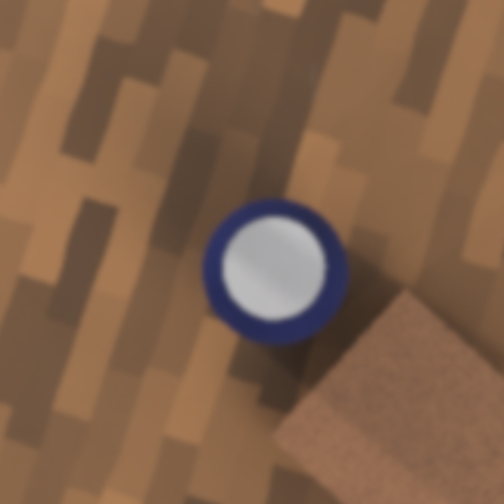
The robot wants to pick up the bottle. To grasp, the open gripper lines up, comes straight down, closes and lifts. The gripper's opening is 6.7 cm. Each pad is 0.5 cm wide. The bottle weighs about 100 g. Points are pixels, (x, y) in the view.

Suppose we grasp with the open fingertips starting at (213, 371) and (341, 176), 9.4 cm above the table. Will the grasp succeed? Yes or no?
Yes
